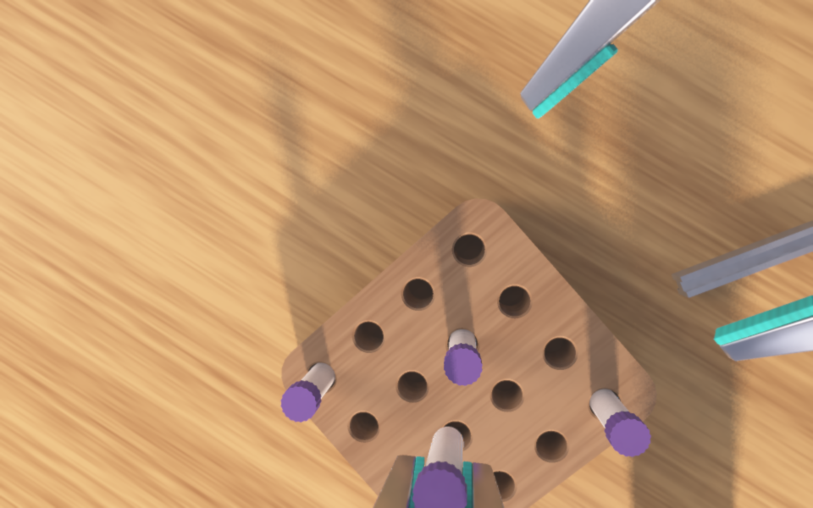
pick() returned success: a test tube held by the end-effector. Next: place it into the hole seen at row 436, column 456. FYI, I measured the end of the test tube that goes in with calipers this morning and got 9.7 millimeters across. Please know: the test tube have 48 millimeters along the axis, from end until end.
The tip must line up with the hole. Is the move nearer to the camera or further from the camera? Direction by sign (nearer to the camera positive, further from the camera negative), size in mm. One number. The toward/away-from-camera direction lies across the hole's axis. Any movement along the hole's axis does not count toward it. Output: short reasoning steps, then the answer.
Tip at [448, 441], hole at [456, 436]
Gap along the axis ≈ 29.2 mm
Pushed straight in, it lands at [449, 406]
Its miss has a component of 29.3 px nearer to the camera
Scale that way ≈ 2.61 px/mm
Offset = 29.3 / 2.61 = 11.2 mm
So: -11.2

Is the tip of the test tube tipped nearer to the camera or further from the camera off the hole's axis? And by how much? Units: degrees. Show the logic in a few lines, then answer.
Tip at [448, 441]
30 mm back along its center line: [443, 471]
If it were straight, that would be at [445, 494]
The difference has a component of 21.2 px nearer to the camera
At about 3.74 px/mm, that's 21.2 / 3.74 = 5.7 mm
Its tail end leans asin(5.7 / 30) = 11° that way, so its tip points further from the camera
So: further, 11 degrees

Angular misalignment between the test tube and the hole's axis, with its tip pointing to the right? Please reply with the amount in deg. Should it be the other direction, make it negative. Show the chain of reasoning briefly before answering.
Tip at [448, 441]
30 mm back along its center line: [443, 471]
If it were straight, that would be at [445, 494]
The difference has a component of 2.6 px to the left
At about 3.94 px/mm, that's 2.6 / 3.94 = 0.7 mm
Its tail end leans asin(0.7 / 30) = 1° that way, so its tip points to the right
So: 1
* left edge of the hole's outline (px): [441, 435]
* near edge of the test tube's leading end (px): [448, 427]
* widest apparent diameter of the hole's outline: 30 px
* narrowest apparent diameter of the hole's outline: 28 px
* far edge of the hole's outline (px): [455, 450]
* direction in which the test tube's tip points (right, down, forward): [0.12, 0.10, 0.99]
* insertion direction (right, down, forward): [0.11, -0.09, 0.99]
